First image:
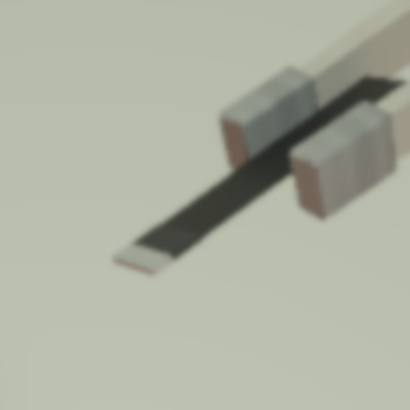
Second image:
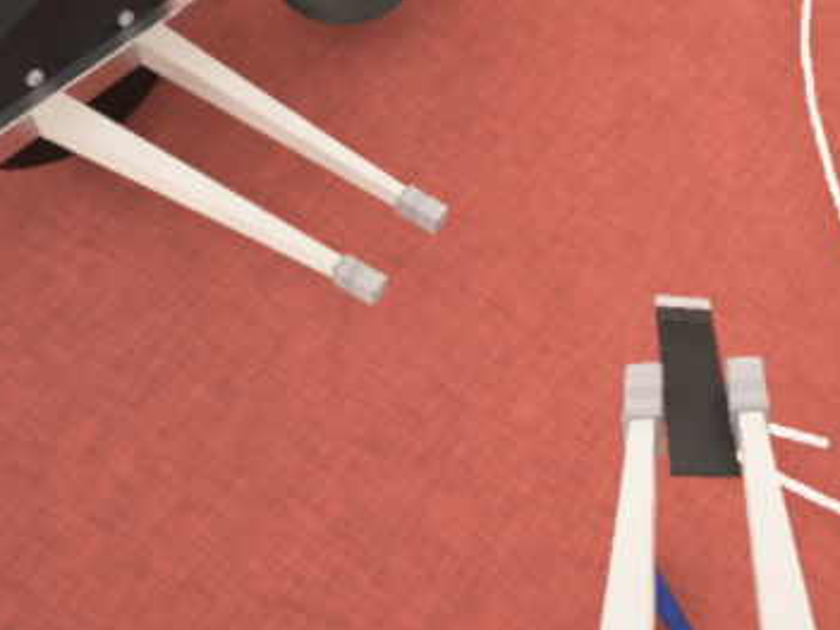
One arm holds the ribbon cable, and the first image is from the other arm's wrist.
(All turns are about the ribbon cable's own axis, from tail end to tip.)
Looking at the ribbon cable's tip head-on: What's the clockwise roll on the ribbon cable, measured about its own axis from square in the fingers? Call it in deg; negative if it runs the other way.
-11.0

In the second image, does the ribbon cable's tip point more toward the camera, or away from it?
Away

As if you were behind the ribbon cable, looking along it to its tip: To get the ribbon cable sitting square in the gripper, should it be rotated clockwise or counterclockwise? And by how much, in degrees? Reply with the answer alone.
Counterclockwise, 11.0°
